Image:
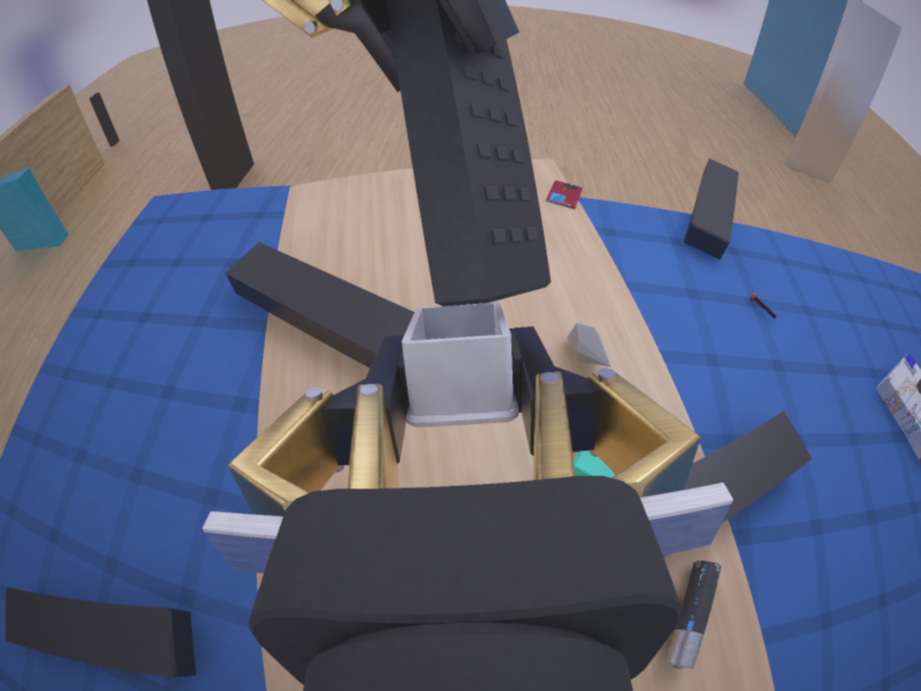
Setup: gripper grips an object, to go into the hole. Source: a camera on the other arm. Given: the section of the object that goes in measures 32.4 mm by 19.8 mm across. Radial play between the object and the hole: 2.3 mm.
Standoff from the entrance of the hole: 0.61 cm
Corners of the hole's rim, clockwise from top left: (422, 308), (493, 303), (502, 334), (409, 340)
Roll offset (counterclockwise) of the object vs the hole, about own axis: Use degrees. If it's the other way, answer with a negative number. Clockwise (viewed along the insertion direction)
-41
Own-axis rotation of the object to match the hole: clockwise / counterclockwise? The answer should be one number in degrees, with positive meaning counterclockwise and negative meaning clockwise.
41
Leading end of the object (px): (496, 296)
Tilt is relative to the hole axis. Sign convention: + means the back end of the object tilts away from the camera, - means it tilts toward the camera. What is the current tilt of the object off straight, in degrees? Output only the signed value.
+7
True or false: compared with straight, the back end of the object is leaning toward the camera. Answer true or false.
false
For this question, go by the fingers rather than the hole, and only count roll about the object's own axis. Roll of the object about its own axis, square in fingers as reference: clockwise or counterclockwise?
Clockwise
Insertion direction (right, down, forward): [0.07, 0.95, 0.31]
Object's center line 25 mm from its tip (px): (483, 214)
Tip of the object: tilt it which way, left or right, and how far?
5° to the left
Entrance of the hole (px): (457, 319)
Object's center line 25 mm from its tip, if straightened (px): (491, 212)
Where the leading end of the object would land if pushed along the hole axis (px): (497, 316)
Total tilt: 9°
